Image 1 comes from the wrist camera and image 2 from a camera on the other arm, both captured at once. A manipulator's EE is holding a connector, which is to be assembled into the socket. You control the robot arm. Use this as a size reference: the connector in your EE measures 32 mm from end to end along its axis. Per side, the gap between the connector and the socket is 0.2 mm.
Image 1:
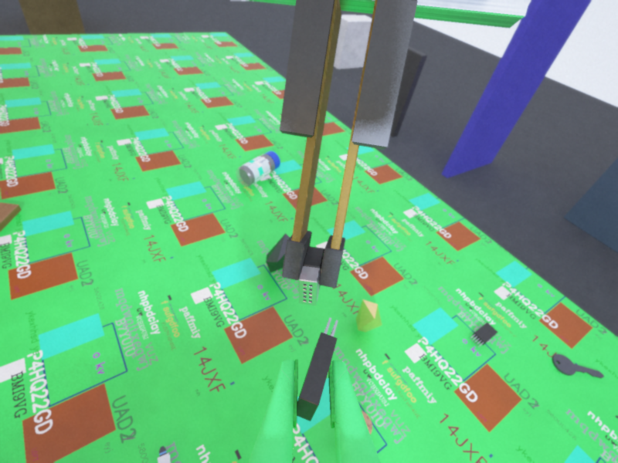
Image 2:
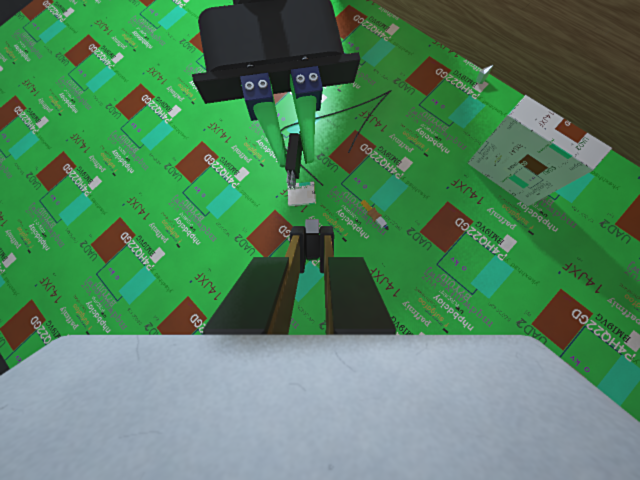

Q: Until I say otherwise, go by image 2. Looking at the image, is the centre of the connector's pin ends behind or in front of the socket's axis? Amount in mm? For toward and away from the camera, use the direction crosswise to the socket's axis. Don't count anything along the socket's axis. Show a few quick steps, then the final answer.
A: Image 2: tip at [290, 186], socket at [311, 221]
Image 1: tip at [330, 327], socket at [307, 293]
Let g be the gap along the axis, d the offset away from image 2's camera, and s the offset to the right in image 2
s ≈ -12.4 mm
In image 2 it looks 21.8 mm out along the axis: 0.98 g - 0.21 d - 0.01 s = 21.8
In image 1 it looks 10.1 mm out along the axis: 0.75 g + 0.66 d + 0.09 s = 10.1
Solving: g = 20.7 mm, d = -6.5 mm
Final answer: in front, 6.5 mm

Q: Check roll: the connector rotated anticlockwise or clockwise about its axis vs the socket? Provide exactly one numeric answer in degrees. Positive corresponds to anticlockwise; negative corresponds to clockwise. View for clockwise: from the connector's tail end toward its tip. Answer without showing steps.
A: -10

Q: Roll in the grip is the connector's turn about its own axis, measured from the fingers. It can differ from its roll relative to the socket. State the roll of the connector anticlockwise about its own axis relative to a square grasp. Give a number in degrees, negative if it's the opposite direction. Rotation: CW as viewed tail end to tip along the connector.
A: -10

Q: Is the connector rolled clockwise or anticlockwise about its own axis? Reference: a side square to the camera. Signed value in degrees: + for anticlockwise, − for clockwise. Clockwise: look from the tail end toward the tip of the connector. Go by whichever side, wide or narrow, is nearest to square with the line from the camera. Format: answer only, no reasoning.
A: -14

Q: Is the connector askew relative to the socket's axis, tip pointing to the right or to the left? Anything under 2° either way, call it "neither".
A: left

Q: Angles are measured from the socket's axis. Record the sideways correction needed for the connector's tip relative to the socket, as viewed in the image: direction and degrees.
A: Right, 7°
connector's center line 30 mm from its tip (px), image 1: [307, 404]
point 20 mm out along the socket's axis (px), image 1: [298, 330]
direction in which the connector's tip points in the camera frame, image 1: [0.30, -0.60, 0.74]
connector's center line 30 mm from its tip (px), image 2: [296, 141]
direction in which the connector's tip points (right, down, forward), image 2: [-0.09, 0.98, -0.19]
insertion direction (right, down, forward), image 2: [0.03, 0.99, -0.14]
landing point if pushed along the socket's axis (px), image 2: [291, 219]
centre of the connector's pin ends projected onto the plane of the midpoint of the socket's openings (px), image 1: [336, 287]
